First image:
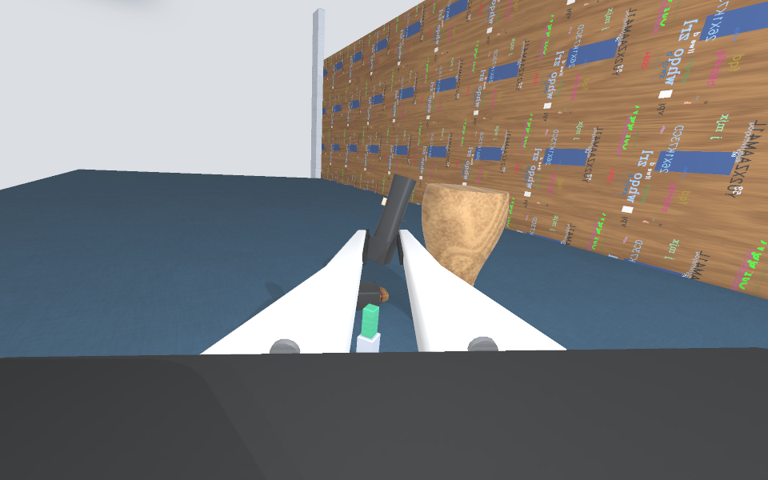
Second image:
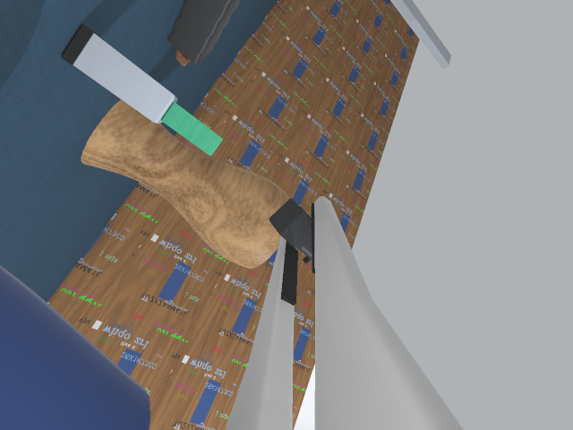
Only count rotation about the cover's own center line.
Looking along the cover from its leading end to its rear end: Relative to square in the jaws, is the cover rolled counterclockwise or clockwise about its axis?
counterclockwise
